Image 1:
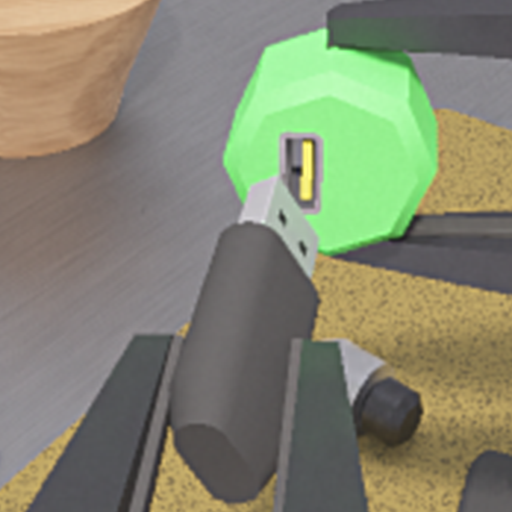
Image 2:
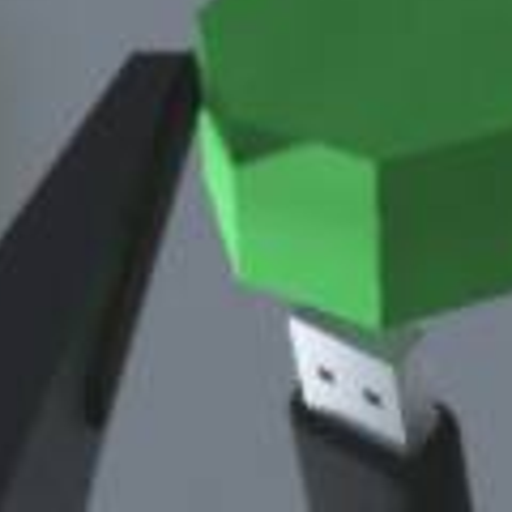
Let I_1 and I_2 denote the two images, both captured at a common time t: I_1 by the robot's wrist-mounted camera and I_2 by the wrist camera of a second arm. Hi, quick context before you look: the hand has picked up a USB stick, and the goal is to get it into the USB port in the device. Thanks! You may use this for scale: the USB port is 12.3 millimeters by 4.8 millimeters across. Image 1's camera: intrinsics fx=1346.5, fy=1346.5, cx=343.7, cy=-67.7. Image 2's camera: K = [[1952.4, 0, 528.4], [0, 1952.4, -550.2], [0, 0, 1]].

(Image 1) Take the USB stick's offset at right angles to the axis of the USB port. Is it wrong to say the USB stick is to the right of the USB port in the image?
Yes
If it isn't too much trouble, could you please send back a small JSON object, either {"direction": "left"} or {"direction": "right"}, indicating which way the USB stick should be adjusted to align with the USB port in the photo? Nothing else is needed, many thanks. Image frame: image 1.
{"direction": "right"}
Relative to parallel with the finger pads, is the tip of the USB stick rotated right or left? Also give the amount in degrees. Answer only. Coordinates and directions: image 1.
6 degrees right
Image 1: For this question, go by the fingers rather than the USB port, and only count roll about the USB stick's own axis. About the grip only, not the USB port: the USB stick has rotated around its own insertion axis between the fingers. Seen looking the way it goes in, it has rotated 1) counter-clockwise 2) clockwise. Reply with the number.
1
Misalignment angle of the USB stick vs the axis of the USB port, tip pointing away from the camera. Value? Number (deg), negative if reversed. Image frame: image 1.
-6
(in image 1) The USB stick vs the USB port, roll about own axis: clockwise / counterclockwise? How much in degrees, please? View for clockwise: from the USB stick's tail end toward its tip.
30 degrees counterclockwise
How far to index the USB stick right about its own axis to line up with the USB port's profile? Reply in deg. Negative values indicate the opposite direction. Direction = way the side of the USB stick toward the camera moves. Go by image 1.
30
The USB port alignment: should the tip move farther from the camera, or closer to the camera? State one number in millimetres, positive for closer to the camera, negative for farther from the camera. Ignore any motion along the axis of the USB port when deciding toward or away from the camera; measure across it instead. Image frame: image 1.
-4.7
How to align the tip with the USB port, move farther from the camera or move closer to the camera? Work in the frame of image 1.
Farther
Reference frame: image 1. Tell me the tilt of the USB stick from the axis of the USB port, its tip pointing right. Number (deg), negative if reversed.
3
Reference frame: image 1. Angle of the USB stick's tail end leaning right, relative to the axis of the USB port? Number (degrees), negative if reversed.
-3
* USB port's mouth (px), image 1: (300, 173)
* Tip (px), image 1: (285, 211)
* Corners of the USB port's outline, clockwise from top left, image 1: (285, 137), (316, 139), (315, 209), (284, 207)
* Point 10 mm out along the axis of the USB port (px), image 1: (293, 210)
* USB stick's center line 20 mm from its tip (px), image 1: (257, 313)
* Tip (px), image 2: (355, 322)
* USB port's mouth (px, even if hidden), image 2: (405, 167)
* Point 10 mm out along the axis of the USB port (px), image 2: (407, 258)
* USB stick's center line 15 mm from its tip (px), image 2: (376, 438)
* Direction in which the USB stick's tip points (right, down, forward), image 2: [-0.09, -0.90, -0.42]
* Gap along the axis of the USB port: 17.8 mm
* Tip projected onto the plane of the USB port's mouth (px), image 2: (349, 162)
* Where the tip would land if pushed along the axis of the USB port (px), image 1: (298, 145)
